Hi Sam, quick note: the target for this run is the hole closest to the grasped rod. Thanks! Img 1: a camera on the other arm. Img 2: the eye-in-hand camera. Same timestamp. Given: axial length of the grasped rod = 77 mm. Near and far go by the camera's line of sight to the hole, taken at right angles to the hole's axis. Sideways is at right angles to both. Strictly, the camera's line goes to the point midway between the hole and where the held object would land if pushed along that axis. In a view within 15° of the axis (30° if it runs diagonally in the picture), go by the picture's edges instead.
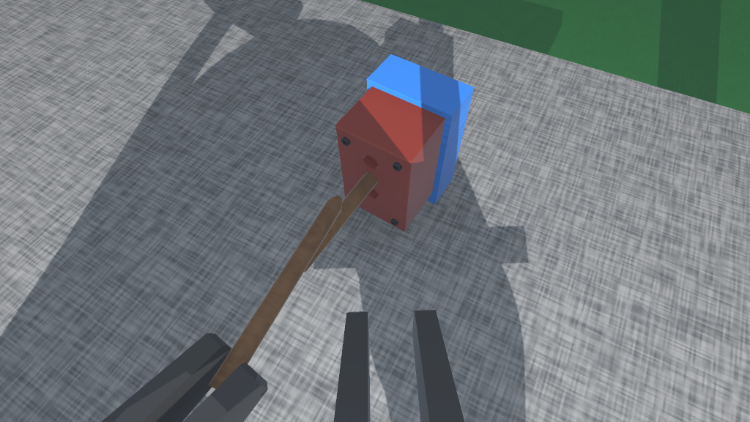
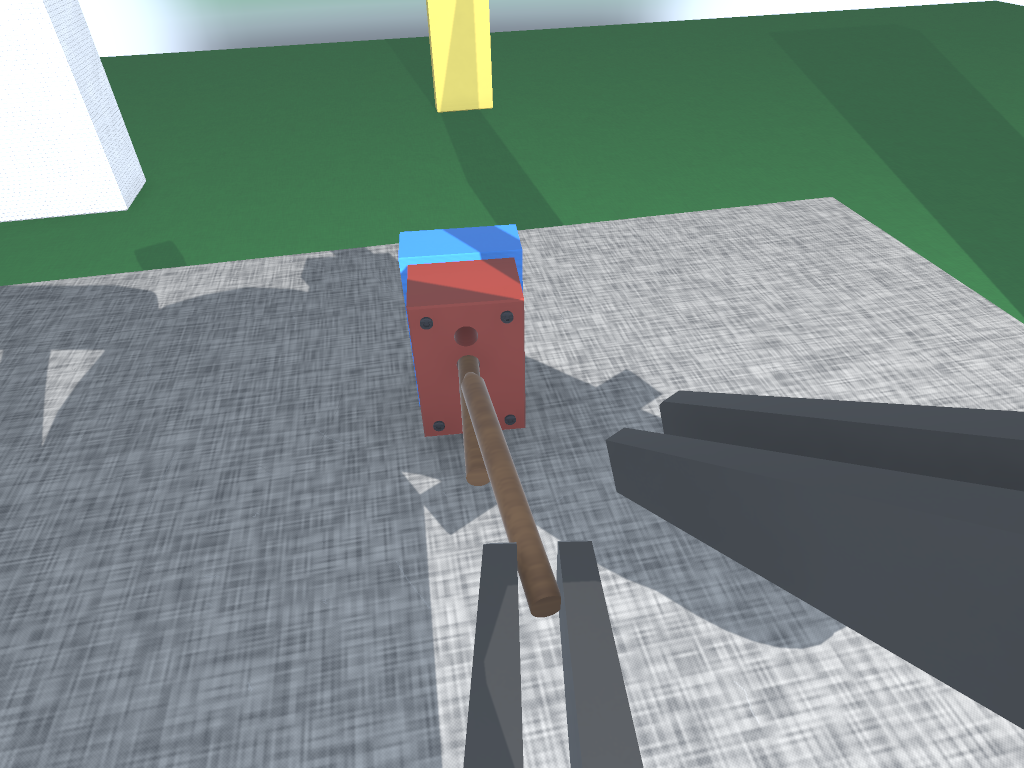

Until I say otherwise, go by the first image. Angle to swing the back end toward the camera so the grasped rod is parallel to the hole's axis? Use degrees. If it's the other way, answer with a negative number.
-4

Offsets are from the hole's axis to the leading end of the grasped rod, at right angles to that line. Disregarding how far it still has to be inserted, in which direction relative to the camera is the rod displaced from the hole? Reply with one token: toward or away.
toward

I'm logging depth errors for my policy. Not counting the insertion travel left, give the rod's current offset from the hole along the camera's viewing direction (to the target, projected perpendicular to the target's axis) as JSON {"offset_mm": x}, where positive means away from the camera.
{"offset_mm": -1}

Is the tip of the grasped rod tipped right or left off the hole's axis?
left

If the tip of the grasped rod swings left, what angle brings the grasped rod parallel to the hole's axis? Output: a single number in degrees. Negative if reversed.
-7
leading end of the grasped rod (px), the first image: (338, 198)
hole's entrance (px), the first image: (370, 162)
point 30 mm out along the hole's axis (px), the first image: (327, 213)
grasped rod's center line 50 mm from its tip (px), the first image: (267, 311)
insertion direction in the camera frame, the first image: [0.55, -0.71, 0.44]
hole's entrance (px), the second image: (466, 336)
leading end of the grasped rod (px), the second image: (470, 376)
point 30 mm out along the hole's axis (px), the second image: (471, 396)
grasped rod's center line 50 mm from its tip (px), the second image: (513, 505)
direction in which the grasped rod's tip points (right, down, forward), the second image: [-0.24, -0.59, 0.77]
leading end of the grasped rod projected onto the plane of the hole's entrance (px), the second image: (465, 332)
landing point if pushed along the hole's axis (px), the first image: (370, 160)
